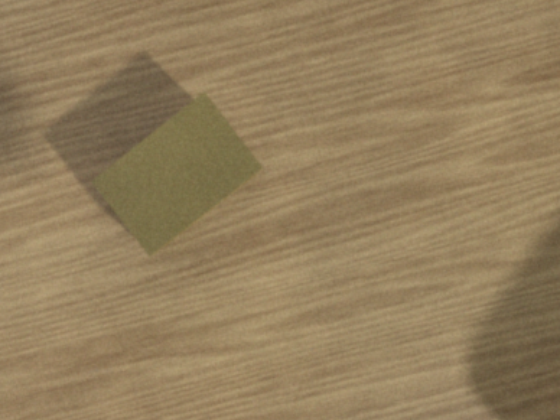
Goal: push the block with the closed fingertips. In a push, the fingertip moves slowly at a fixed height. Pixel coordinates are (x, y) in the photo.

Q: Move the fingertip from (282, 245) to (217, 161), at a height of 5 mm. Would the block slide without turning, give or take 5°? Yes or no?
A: No
